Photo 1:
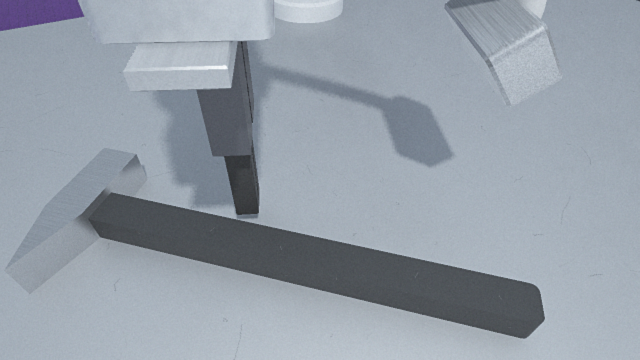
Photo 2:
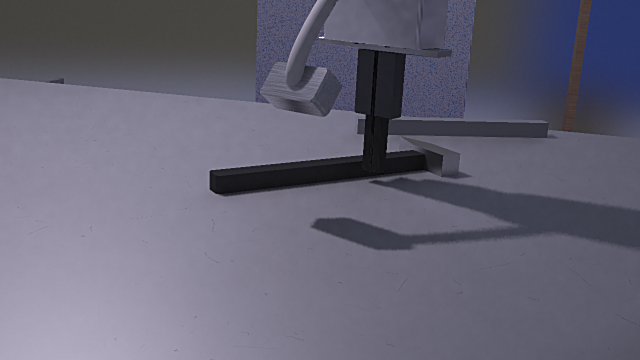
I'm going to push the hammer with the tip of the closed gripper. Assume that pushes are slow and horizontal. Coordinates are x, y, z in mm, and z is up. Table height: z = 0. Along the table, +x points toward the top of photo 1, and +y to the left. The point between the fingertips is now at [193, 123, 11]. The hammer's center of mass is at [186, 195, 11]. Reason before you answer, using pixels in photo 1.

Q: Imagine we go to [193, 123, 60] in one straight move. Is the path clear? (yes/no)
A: Path of the gripper's tip: [248, 202] to [236, 135]
Height above the table: 11 mm to 60 mm
Nothing is in the way.
Answer: yes
